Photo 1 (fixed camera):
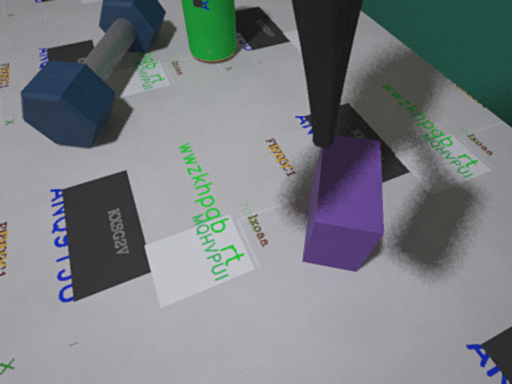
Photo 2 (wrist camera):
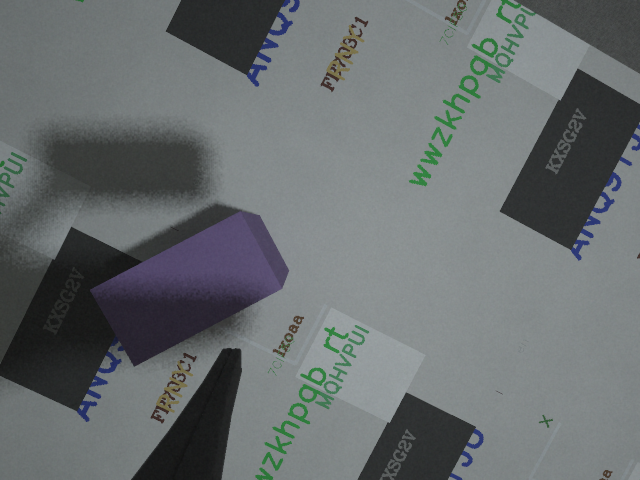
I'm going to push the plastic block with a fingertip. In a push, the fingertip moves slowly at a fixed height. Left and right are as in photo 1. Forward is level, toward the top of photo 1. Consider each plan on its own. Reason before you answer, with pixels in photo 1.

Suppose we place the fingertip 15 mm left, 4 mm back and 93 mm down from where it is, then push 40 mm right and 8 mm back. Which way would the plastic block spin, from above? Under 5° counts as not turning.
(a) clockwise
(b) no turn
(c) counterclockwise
Center of mass: (340, 202)
Path: (276, 242) to (335, 253)
Looking along the push, its line passes 27 mm right of the center of mass.
Pushing on the right turns it counterclockwise.
Answer: c

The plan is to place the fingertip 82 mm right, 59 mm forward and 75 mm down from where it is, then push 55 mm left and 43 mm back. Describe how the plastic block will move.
Center of mass: (340, 202)
Path: (402, 158) to (339, 206)
The line of the push goes through the center of mass.
The fingertip meets that side 50° from head-on, so it slides along it, and the force ends up right of the center of mass.
That turns it counterclockwise.
Answer: It slides, and turns counterclockwise by about 20° (seen from above).

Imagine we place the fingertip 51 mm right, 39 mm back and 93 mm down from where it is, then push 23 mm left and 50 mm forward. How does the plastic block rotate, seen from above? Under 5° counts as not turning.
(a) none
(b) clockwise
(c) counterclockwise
Center of mass: (340, 202)
Path: (383, 294) to (335, 225)
Looking along the push, its line passes 1 mm left of the center of mass.
The fingertip meets that side 54° from head-on, so it slides along it, and the force ends up left of the center of mass.
That turns it clockwise.
Answer: b
